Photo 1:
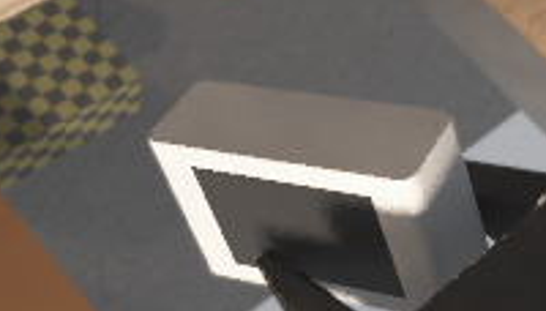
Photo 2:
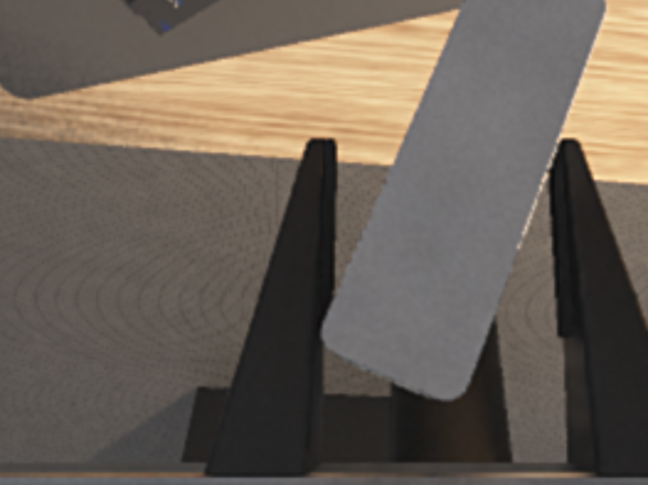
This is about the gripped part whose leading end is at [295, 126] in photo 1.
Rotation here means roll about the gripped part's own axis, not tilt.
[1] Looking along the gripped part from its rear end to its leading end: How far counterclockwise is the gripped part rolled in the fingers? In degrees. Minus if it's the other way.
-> -22.5
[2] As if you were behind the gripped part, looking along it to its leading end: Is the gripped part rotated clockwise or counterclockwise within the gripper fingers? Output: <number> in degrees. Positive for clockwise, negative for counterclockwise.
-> 22.5
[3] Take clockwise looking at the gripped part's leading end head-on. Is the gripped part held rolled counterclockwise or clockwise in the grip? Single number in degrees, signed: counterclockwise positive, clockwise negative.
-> 22.5
